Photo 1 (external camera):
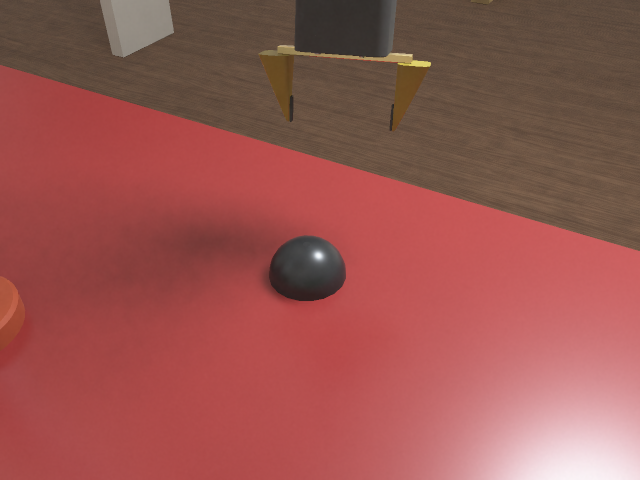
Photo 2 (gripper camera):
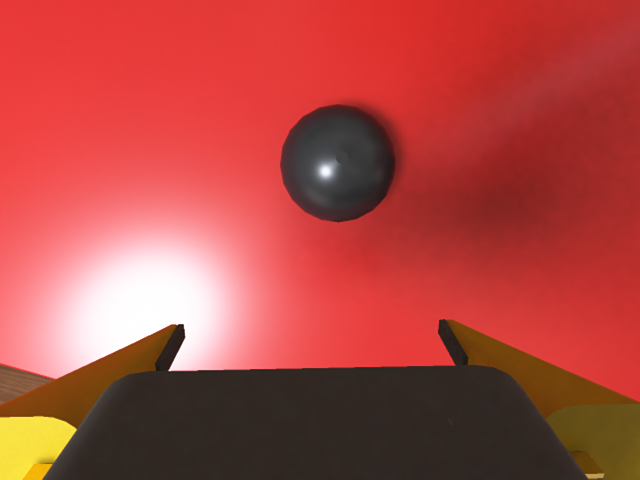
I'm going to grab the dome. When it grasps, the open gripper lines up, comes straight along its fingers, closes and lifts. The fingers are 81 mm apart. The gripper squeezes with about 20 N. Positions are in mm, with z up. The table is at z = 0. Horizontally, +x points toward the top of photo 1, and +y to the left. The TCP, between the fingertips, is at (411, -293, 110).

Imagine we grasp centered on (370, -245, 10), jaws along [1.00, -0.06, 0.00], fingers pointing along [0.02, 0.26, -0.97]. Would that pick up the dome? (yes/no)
no
